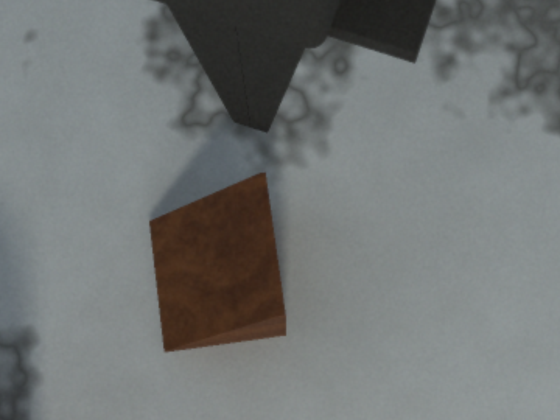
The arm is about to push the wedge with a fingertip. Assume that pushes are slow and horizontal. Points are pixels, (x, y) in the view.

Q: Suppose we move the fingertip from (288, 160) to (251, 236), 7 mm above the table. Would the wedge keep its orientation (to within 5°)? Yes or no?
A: Yes
